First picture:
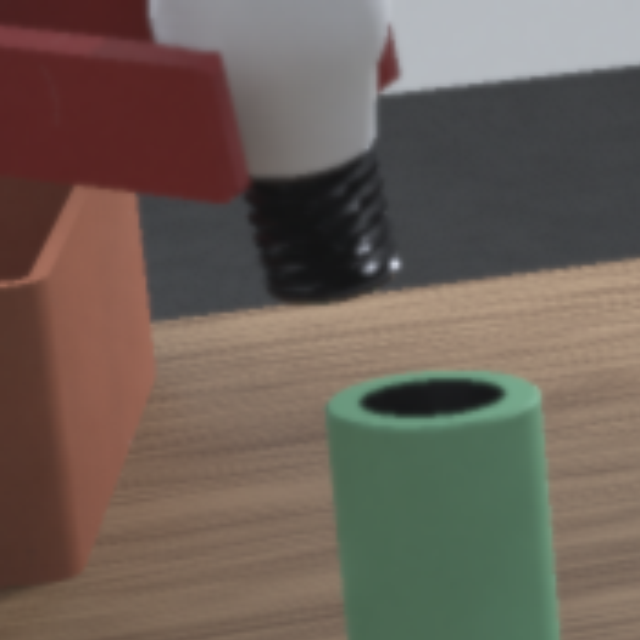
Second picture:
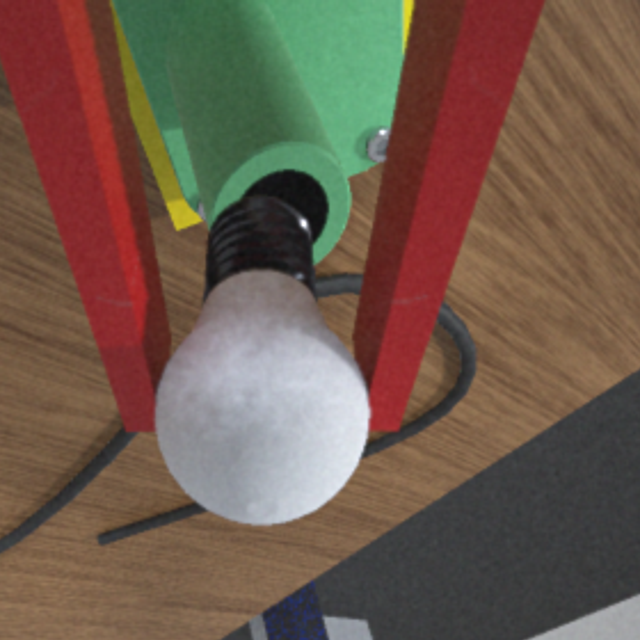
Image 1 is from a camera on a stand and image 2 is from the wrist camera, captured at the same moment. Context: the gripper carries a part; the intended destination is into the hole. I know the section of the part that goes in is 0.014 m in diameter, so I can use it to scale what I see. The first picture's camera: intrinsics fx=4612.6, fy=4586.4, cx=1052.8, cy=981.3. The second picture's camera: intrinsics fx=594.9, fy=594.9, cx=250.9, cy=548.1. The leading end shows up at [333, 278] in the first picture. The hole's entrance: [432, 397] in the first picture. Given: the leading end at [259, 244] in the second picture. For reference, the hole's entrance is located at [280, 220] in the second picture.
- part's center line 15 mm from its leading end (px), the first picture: [301, 138]
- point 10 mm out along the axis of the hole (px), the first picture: [423, 301]
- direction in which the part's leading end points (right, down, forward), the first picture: [0.13, 0.83, 0.54]
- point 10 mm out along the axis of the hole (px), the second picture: [296, 263]
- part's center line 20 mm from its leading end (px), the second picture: [260, 358]
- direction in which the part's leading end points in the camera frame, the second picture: [0.00, -0.89, 0.46]
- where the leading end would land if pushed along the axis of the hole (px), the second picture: [239, 183]
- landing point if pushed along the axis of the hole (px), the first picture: [345, 406]

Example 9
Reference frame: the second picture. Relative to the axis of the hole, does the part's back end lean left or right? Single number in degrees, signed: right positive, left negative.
-11

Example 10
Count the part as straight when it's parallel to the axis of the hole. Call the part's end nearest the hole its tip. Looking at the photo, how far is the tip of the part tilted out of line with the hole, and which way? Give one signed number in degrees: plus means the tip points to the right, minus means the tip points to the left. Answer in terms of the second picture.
11°

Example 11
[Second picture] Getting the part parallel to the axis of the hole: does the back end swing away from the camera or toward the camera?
away

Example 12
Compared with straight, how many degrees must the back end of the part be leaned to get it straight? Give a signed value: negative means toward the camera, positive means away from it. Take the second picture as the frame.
+4°

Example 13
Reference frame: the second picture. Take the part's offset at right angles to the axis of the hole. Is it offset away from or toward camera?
Toward

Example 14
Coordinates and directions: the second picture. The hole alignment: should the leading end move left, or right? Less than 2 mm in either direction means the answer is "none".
right
